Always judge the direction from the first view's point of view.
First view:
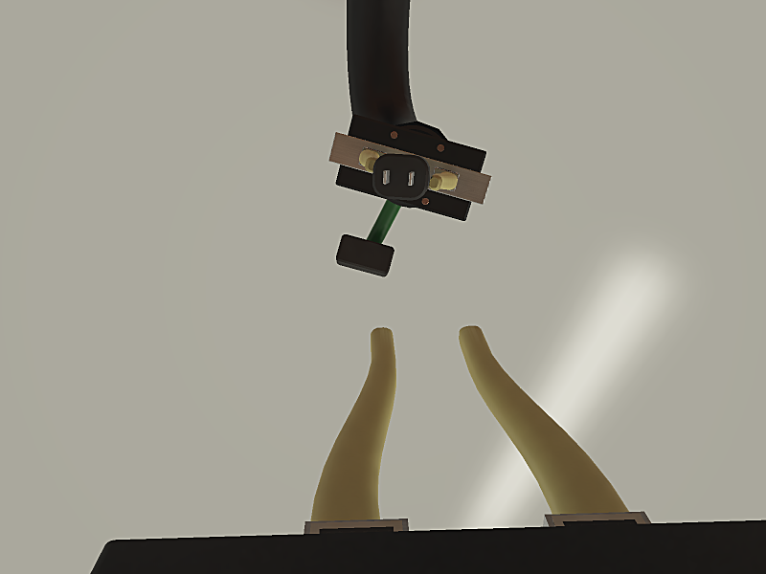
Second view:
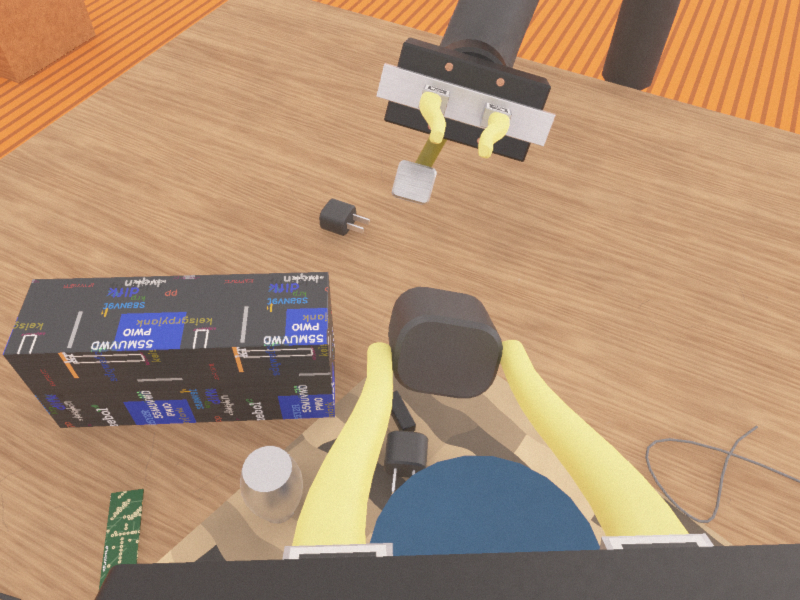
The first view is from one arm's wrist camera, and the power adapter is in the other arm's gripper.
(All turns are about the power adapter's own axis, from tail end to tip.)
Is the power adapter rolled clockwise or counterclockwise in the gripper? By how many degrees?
Counterclockwise, 12 degrees
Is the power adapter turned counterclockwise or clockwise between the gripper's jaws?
Counterclockwise
